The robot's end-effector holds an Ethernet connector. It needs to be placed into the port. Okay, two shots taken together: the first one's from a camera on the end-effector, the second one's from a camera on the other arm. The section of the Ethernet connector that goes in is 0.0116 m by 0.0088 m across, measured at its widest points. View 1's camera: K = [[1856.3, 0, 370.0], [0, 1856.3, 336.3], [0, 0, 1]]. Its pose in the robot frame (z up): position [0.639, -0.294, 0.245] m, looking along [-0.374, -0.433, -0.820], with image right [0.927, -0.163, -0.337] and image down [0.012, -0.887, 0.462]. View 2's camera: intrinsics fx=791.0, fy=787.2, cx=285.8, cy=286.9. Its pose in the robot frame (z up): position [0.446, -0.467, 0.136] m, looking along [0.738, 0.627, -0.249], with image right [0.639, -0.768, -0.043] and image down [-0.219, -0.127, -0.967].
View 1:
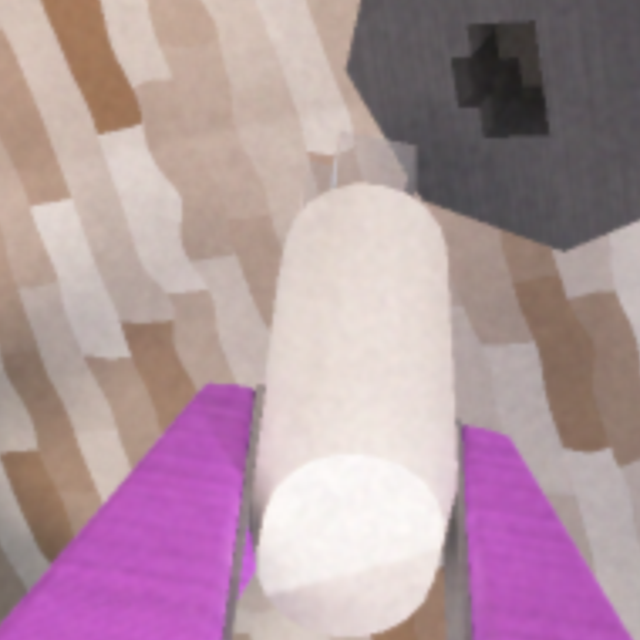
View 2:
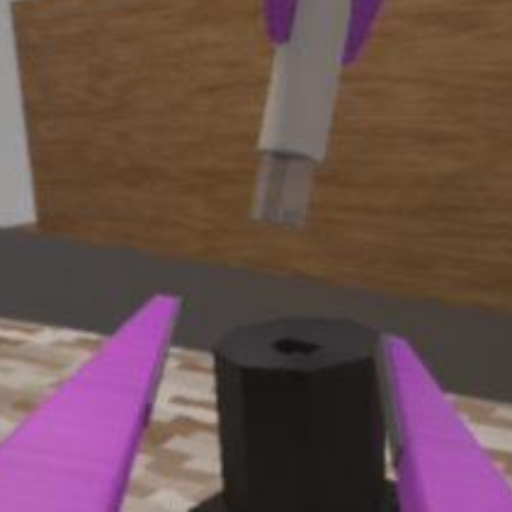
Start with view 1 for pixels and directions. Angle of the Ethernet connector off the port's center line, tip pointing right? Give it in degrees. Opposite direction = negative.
-19
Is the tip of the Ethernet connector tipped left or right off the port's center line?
Left
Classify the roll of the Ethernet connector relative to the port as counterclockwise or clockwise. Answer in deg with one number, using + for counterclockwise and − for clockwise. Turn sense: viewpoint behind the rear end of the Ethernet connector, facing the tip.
-21
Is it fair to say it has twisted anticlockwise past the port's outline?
No
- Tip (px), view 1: (365, 197)
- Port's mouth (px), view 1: (508, 80)
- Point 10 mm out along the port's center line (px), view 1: (479, 117)
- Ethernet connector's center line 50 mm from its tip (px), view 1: (351, 510)
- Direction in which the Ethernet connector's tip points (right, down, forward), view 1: [0.02, -0.47, 0.88]
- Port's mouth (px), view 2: (296, 345)
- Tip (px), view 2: (276, 224)
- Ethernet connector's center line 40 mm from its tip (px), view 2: (310, 47)
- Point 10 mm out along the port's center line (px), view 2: (294, 305)
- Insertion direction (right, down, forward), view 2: [0.04, 0.97, 0.25]
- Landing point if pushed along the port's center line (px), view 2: (282, 351)
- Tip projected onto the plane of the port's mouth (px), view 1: (465, 79)
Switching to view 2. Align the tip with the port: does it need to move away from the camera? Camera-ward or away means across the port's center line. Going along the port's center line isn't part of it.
Yes
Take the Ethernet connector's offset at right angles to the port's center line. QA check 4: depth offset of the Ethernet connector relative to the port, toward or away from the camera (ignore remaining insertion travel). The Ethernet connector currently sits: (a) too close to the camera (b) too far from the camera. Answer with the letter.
a
